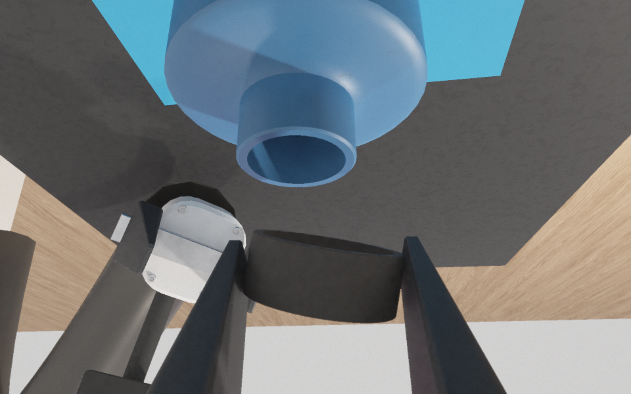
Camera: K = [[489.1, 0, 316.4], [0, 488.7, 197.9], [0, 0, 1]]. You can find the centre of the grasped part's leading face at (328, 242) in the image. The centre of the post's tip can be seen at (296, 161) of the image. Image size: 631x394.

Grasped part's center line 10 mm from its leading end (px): (321, 284)
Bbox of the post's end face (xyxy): [238, 130, 354, 187]
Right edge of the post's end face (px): (354, 161)
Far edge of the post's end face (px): (298, 187)
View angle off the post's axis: 61°
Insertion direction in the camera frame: [-0.01, -0.91, 0.42]
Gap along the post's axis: 21.7 mm
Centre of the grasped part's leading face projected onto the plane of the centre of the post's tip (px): (327, 160)
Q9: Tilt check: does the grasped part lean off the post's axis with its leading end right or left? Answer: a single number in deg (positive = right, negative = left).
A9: 9
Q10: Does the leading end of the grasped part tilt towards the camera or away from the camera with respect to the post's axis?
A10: Towards
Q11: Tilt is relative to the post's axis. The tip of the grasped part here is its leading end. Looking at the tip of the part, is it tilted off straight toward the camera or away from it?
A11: Toward
